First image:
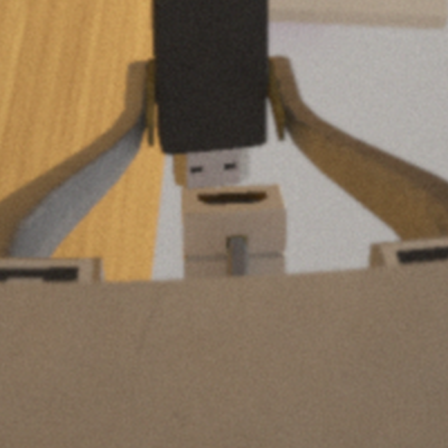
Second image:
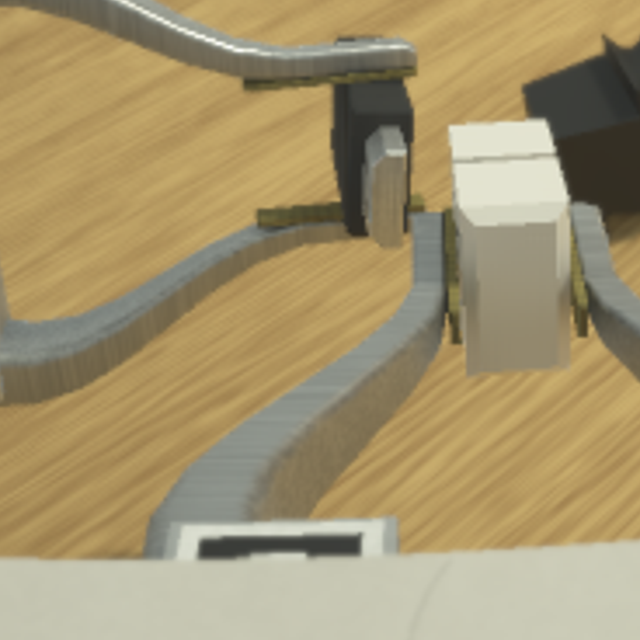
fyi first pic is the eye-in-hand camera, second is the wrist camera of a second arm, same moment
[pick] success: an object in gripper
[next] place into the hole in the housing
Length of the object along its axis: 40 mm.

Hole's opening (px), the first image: (232, 198)
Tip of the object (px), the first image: (212, 180)
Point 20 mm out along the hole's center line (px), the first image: (232, 109)
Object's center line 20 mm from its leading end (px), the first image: (210, 86)
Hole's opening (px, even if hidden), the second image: (499, 201)
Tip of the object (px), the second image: (387, 202)
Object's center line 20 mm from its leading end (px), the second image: (372, 143)
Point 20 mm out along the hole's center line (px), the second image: (487, 136)
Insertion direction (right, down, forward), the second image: [0.07, 0.35, -0.94]
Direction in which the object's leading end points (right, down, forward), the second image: [0.17, 0.33, -0.93]
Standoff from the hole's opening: 12 mm
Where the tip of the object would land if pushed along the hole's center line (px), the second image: (388, 243)
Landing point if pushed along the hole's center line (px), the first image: (212, 233)

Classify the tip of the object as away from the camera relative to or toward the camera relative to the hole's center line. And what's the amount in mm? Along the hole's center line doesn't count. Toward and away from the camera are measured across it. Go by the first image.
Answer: 14 mm toward

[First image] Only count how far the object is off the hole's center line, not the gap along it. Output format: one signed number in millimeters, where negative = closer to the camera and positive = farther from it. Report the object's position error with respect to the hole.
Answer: -14

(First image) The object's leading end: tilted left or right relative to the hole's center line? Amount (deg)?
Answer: 0°

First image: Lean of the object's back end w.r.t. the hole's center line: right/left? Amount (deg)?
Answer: 0°

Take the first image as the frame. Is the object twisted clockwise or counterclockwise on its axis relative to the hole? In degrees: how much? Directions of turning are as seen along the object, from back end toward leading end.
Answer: 6° counterclockwise

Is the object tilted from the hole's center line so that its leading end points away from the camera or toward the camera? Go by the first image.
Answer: Away

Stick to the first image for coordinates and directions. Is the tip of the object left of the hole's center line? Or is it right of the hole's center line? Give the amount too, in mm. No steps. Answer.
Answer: 4 mm left

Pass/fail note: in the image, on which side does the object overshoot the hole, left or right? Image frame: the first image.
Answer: Left

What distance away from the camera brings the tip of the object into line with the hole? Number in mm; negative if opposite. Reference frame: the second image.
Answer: -4

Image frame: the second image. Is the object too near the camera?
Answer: No
